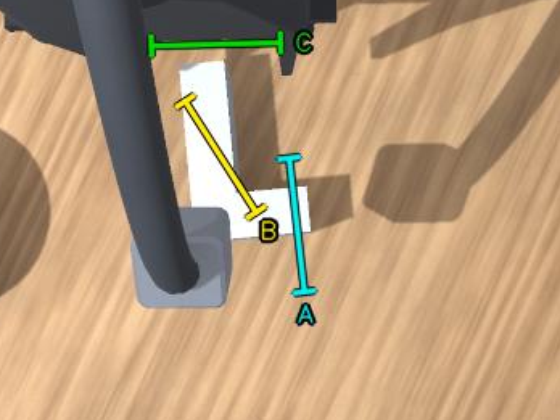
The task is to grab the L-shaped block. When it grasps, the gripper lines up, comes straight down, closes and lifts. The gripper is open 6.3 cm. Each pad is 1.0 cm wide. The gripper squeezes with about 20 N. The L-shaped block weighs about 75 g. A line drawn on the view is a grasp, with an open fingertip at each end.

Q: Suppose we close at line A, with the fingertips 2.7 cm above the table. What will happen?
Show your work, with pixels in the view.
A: Open fingertips: (289, 158) and (304, 291)
Way in: clear.
The fingers overlap it by 0.8 cm from their tips.
Width at the pads: 2.1 cm
Once gripped, the pads press on it head-on.
Weight: about 75 g
Center of mass: (230, 171), 3.7 cm horizontally from the middle of where it's gripped
The pads can hold that.
Answer: It's held firmly, and lifts cleanly.
